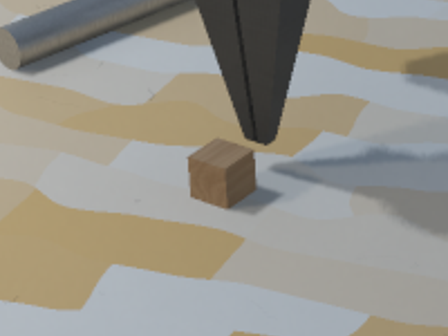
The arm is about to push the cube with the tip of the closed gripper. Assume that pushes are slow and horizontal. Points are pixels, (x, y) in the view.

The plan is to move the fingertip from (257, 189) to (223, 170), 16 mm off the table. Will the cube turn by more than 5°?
Yes.
